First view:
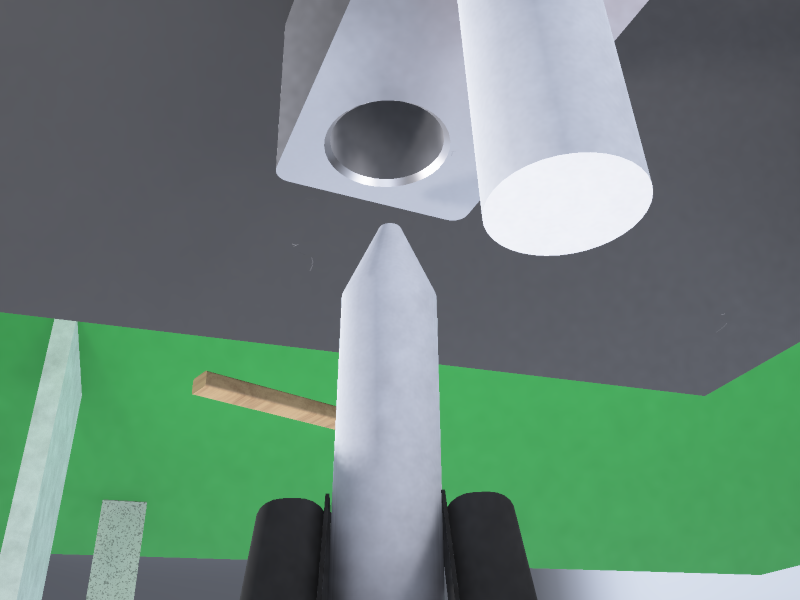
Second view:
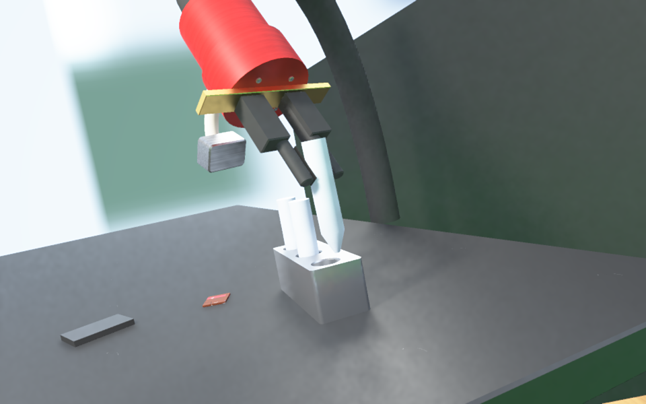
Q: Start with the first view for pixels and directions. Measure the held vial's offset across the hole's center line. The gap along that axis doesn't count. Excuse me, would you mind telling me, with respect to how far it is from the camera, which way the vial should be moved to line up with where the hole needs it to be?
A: Nearer the camera
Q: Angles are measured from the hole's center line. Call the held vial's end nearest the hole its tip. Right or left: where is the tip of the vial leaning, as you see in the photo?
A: right
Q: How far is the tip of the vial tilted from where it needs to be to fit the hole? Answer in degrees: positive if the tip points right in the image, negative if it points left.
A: +2°
